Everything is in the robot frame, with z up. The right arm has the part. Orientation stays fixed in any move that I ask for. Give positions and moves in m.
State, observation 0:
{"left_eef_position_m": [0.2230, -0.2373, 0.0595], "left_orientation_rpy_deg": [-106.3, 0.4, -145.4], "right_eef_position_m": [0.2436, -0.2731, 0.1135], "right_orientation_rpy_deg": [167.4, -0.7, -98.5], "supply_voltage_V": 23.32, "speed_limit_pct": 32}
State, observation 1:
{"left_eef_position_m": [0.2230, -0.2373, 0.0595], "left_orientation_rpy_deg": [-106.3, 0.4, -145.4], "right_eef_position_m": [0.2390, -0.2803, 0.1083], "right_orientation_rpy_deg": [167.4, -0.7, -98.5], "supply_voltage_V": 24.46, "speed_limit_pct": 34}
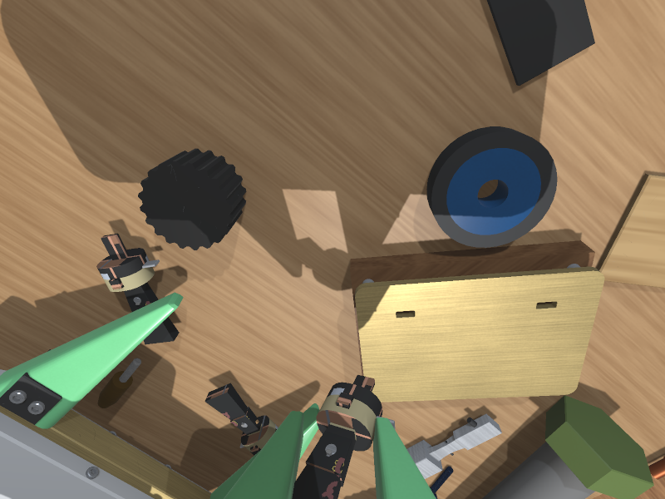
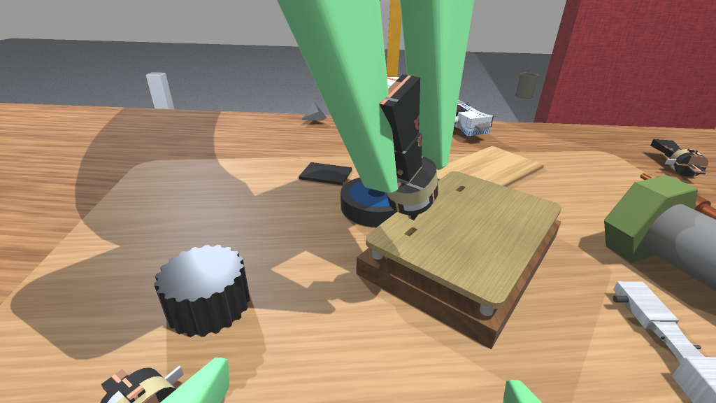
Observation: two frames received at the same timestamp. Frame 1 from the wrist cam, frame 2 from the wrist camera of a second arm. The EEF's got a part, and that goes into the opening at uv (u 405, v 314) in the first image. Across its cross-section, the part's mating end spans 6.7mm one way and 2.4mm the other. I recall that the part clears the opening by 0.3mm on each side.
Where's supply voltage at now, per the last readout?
24.46 V

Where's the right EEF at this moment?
[0.2390, -0.2803, 0.1083]

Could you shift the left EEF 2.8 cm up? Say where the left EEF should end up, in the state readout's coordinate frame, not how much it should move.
[0.2230, -0.2373, 0.0875]
